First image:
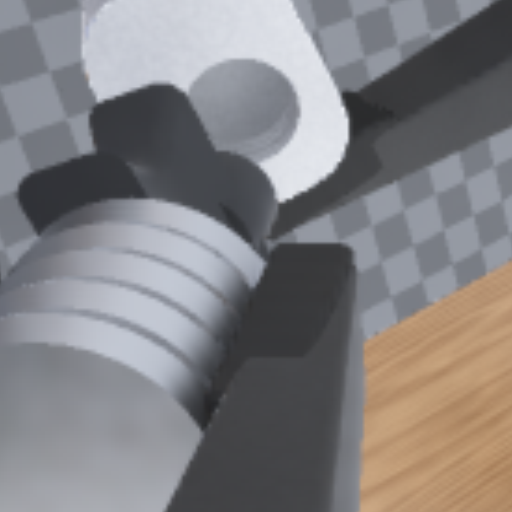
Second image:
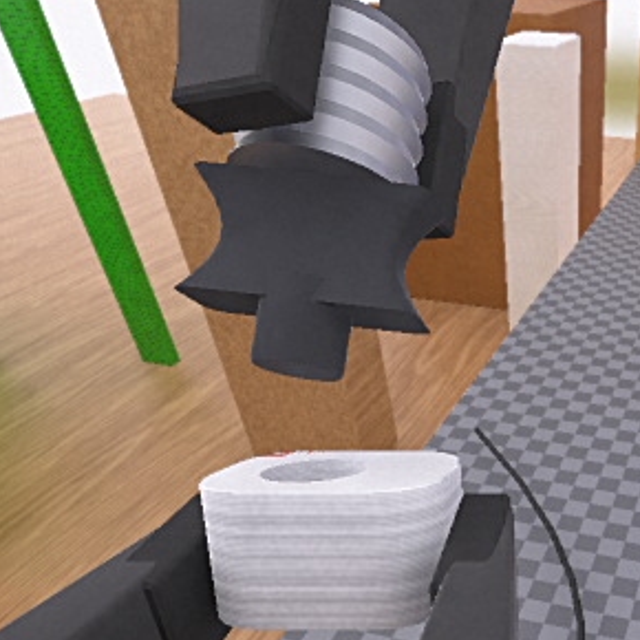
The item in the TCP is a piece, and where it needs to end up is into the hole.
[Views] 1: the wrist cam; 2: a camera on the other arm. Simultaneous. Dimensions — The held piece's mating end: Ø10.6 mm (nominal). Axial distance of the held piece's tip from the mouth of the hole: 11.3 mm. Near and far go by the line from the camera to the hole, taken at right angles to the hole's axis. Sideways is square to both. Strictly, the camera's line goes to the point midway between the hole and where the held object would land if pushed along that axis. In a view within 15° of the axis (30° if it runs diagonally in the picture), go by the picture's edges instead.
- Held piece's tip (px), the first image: x=224, y=197
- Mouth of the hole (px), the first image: x=242, y=113
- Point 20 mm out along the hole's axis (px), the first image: x=266, y=187
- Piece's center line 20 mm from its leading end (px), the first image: x=163, y=301
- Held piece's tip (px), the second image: x=297, y=371
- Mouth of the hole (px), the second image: x=314, y=470
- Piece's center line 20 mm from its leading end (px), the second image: x=321, y=214
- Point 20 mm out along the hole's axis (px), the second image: x=297, y=296
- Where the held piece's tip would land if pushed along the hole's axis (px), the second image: x=307, y=461
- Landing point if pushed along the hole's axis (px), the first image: x=214, y=154
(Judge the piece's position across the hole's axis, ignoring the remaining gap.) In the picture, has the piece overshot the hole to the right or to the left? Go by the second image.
It has overshot to the left.
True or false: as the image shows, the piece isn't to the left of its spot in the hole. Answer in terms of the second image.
False
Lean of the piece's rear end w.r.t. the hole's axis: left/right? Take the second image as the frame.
Right
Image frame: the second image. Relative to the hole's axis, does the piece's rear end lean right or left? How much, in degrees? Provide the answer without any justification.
13 degrees right
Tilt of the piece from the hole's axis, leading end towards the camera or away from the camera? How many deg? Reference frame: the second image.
15 degrees towards
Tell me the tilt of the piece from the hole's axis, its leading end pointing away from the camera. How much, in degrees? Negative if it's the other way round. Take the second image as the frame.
-15
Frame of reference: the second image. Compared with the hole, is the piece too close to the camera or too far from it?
Too far
